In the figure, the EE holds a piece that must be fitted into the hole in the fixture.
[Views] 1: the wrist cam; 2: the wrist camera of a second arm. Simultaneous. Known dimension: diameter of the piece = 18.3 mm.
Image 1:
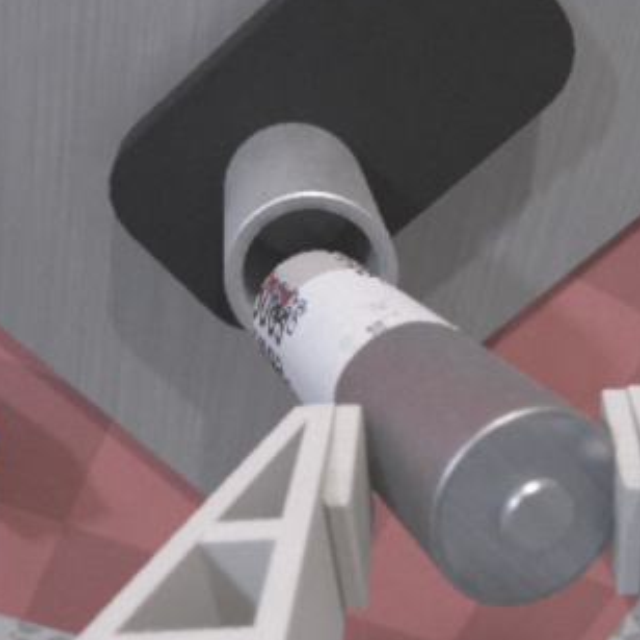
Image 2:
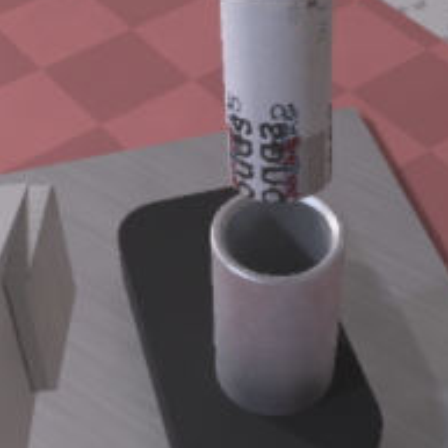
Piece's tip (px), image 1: [318, 317]
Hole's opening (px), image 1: [312, 278]
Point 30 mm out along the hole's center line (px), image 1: [330, 365]
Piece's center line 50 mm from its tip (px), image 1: [462, 447]
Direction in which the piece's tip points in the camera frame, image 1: [-0.39, -0.37, 0.84]
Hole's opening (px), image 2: [279, 231]
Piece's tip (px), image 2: [280, 177]
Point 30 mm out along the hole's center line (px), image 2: [282, 109]
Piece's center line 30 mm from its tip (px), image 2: [276, 18]
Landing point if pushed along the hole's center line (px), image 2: [278, 232]
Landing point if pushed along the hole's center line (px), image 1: [310, 279]
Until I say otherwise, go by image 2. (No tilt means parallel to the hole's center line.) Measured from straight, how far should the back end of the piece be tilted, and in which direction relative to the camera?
13.7°, toward the camera
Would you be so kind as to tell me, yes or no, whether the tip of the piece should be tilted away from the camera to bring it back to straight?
Yes
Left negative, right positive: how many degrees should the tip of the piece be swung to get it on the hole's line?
-2.7°
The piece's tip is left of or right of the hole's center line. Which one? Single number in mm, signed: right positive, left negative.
0
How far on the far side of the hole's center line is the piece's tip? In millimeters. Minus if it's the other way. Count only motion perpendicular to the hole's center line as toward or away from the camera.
0
